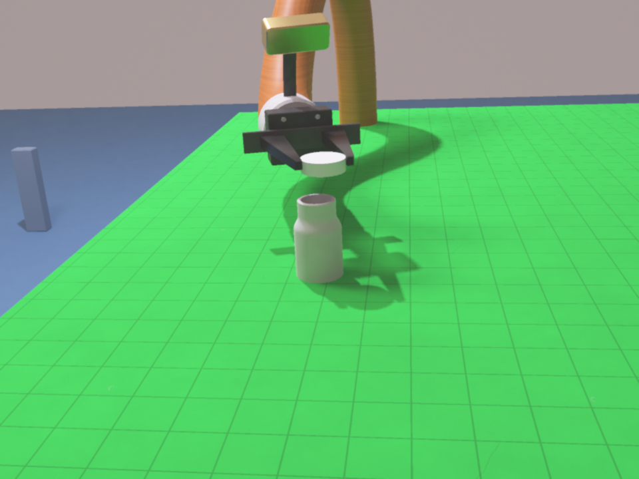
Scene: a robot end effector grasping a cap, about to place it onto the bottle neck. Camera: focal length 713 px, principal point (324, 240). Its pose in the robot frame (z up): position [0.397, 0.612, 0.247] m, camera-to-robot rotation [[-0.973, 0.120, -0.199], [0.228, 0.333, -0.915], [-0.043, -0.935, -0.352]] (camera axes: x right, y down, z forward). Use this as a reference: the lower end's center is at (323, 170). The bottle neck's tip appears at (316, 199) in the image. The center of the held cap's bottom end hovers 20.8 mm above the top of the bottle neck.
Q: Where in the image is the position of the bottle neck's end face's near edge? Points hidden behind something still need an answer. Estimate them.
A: (316, 204)
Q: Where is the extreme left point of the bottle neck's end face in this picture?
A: (297, 200)
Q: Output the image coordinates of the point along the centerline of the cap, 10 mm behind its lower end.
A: (322, 159)
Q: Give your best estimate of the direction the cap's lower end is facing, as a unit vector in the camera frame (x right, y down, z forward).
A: [0.04, 0.93, 0.36]
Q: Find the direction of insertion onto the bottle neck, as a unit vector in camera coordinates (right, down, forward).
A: [0.04, 0.94, 0.35]
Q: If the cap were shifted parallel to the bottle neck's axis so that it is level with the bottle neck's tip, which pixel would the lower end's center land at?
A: (324, 194)
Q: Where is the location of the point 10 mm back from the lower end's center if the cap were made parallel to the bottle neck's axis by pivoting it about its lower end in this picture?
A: (322, 159)
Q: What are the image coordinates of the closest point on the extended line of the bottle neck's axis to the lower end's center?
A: (315, 175)
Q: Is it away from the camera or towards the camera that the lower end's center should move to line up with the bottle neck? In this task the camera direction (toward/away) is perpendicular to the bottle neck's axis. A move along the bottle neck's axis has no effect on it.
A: towards
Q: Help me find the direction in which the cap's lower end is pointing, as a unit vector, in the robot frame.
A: [0.00, -0.01, -1.00]
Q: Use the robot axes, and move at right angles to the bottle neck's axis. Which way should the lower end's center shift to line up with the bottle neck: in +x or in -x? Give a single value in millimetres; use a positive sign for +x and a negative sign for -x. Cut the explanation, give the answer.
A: +9.6
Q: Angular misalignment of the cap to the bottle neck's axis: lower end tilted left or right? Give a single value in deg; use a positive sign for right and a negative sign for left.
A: 0
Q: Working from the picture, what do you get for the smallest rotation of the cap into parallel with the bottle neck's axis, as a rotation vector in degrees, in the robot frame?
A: [1, 0, 0]
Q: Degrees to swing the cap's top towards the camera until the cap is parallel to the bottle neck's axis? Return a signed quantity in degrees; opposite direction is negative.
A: -1
